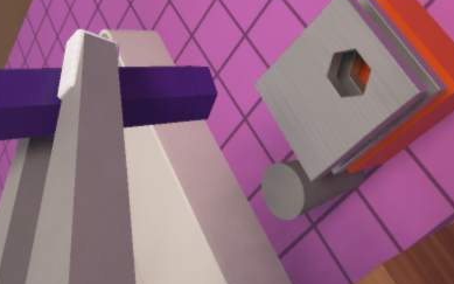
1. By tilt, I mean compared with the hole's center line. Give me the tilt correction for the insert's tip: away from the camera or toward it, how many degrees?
Away from the camera, 3°
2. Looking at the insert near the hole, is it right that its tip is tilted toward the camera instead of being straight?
Yes
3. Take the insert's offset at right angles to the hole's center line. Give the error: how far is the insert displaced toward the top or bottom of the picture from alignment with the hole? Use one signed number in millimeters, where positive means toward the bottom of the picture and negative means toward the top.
+2 mm
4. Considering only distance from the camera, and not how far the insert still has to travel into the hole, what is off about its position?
It is too far from the camera
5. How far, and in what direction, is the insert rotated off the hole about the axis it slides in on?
10 degrees clockwise
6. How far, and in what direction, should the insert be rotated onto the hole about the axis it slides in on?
10 degrees counterclockwise
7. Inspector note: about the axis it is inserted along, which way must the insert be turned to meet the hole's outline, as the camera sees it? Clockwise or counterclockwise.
counterclockwise
